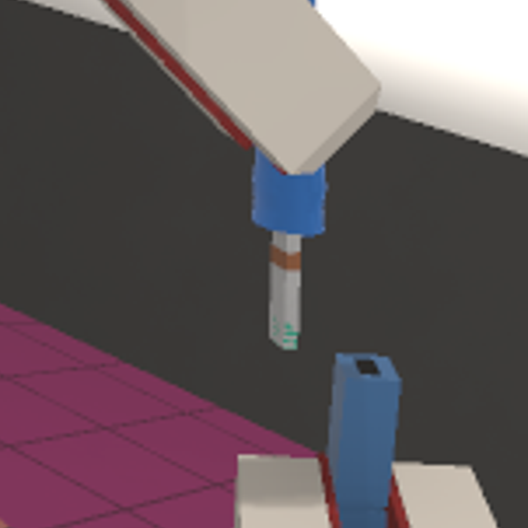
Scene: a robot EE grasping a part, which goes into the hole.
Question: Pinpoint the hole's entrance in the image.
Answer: (367, 366)
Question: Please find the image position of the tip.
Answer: (283, 343)
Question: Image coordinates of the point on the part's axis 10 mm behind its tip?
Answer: (285, 254)
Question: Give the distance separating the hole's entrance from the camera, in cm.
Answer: 14.7 cm
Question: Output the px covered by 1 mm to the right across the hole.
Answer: 9.2
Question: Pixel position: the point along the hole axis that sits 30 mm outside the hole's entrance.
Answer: (393, 85)
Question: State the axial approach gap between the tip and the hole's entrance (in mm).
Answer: 1.3
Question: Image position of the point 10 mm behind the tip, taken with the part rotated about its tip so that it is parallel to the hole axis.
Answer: (289, 254)
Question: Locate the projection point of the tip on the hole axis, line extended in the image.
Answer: (368, 355)
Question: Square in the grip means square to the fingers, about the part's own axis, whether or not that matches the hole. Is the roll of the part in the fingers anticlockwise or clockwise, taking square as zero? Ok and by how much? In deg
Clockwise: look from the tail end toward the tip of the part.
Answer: Unclear from this view: somewhere between 17.0 deg clockwise and 14.0 deg anticlockwise. A closer look or another angle would help.
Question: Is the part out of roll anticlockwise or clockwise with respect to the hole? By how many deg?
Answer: Can't tell exactly from this view: probably between 9.0 deg clockwise and 22.0 deg anticlockwise. I'd look again from closer, or from another side.
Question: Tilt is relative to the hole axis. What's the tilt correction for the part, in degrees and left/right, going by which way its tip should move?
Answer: 2.3° left
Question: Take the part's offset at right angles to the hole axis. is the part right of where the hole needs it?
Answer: no
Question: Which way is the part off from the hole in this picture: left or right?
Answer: left
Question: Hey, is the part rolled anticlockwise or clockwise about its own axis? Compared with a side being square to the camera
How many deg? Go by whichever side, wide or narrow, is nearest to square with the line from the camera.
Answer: Hard to tell from this view: probably between 0.0 deg and 31.0 deg anticlockwise. I'd look again from closer, or from another side.
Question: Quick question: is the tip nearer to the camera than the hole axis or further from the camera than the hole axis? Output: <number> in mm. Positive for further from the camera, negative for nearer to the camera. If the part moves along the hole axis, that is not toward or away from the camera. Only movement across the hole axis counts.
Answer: +2.4
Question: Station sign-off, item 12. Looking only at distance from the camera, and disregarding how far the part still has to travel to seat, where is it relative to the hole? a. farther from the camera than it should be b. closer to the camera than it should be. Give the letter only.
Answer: a
